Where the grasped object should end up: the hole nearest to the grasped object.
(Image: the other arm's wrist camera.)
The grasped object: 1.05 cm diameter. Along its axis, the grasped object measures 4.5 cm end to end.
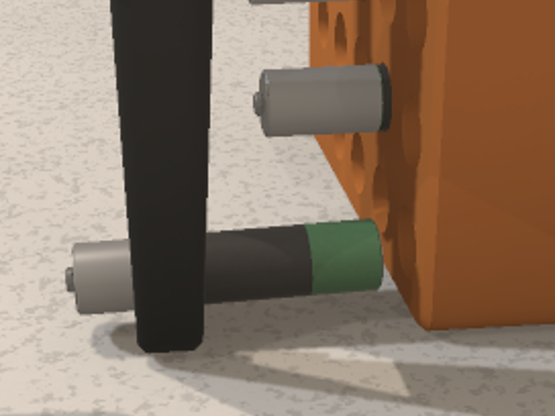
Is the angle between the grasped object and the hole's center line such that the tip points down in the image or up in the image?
up

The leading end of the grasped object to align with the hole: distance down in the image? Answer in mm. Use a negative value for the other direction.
-1.5

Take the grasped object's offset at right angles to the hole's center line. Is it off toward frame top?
No

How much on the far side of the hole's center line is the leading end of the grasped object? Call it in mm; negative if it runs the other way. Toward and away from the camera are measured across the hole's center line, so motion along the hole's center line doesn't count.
-1.7
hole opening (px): (406, 242)
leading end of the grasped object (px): (376, 253)
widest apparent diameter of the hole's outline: 74 px
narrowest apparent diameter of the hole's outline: 18 px
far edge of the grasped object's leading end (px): (369, 254)
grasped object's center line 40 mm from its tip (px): (102, 277)
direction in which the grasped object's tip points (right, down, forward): [1.00, -0.08, 0.02]
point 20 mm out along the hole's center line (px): (271, 249)
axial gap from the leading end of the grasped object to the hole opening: 5.0 mm
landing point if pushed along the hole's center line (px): (410, 251)
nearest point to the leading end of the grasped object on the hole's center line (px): (372, 243)
